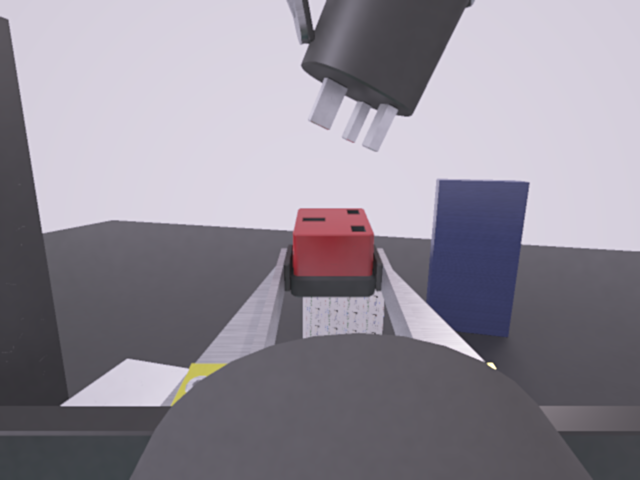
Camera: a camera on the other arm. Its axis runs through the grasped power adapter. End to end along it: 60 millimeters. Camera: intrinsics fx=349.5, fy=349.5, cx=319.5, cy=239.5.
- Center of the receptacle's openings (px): [332, 219]
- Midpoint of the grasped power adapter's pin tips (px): [336, 134]
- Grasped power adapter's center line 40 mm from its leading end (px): [386, 21]
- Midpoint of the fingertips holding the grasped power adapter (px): [385, 25]
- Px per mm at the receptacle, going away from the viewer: 0.8
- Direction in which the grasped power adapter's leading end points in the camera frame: [-0.41, 0.88, 0.26]
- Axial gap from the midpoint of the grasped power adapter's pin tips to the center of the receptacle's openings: 33.7 mm
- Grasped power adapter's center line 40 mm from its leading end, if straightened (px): [338, 6]
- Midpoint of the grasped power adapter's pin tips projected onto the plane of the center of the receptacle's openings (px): [334, 221]
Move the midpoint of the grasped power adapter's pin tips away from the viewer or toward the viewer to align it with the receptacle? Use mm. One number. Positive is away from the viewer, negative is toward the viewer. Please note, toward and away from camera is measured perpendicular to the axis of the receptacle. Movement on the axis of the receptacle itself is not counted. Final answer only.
2.8
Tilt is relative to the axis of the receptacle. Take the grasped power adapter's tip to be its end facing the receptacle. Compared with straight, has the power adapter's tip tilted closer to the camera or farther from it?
Closer to the camera.
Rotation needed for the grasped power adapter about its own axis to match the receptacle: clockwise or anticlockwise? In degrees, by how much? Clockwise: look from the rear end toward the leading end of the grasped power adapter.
Clockwise, 16 degrees
